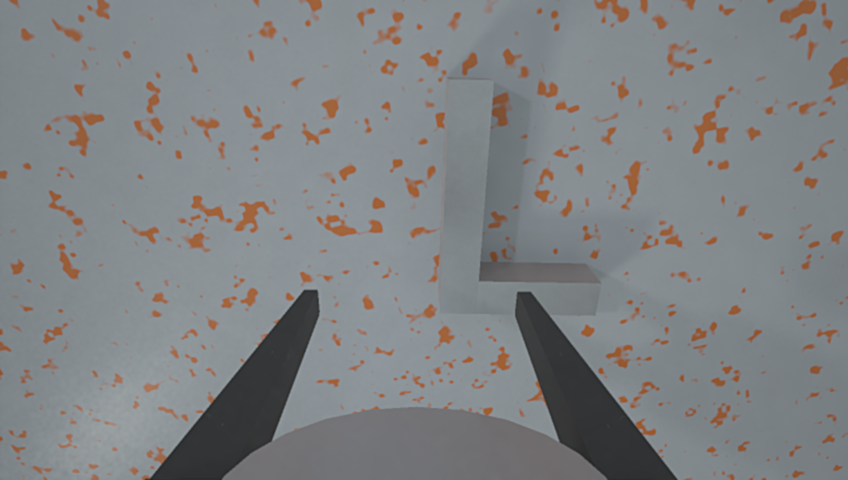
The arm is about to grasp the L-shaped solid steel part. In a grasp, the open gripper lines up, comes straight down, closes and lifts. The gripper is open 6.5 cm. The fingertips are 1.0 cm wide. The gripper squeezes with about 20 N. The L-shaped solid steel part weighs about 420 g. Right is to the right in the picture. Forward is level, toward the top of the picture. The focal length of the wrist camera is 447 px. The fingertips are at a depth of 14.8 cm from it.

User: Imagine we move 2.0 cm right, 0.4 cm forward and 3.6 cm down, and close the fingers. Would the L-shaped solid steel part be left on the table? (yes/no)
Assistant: yes

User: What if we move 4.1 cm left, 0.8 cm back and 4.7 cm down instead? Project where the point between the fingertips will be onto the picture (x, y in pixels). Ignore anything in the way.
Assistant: (324, 263)

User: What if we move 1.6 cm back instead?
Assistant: (417, 343)

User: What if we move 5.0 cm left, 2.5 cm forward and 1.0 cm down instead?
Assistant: (265, 221)

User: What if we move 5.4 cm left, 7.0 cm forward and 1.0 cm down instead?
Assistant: (230, 73)
